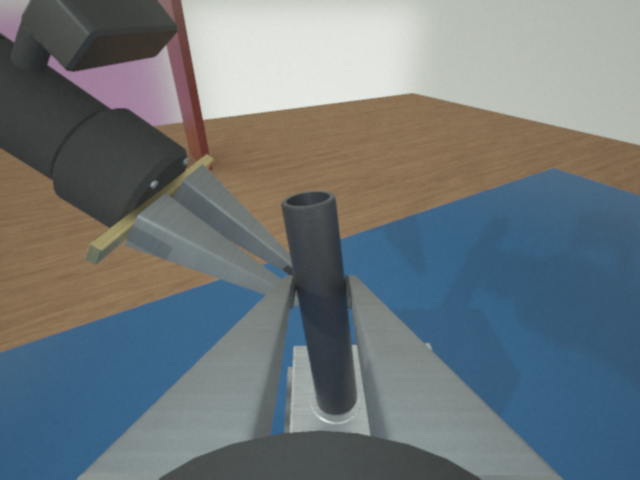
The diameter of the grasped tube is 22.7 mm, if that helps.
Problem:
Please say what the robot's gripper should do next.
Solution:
Swing the grasped tube's back end 8° right and 8° toward the camera, pivoting on its leading end. Shift the grasped tube 1 mm left and 8 mm away from the camera. Then push it straight in.
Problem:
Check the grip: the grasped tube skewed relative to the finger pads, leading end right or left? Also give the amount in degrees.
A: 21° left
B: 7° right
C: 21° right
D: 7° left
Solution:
B
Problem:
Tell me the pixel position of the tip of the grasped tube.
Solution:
(336, 396)
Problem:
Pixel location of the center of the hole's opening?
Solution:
(335, 396)
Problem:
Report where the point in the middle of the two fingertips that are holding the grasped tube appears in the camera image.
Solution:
(320, 280)
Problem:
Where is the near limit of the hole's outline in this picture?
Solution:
(334, 416)
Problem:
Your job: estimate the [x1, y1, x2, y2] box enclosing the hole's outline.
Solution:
[315, 379, 355, 416]
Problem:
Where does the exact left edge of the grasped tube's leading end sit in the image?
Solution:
(316, 396)
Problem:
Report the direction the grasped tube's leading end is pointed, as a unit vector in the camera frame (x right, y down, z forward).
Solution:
[0.12, 0.90, 0.41]
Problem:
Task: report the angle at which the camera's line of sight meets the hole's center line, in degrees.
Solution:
32°
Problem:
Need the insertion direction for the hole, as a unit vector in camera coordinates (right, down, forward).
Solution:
[0.00, 0.83, 0.55]
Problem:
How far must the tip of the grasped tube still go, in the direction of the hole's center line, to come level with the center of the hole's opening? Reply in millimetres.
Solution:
13 mm
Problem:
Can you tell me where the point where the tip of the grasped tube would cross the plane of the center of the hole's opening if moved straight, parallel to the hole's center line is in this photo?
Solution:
(336, 409)
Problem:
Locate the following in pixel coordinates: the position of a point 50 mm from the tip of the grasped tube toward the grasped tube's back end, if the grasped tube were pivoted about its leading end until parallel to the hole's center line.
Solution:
(339, 333)
